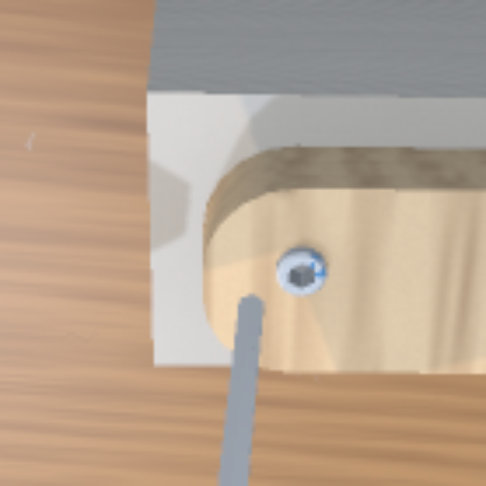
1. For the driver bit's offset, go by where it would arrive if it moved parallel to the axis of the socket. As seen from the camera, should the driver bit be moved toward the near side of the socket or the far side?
far
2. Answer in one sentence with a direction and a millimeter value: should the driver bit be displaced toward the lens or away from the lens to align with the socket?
It should be displaced 2.7 mm away from the lens.
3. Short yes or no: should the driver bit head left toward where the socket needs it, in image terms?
No
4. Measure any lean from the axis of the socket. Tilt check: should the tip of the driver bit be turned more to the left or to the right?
left
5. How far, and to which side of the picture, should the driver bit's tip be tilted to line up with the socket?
4° to the left
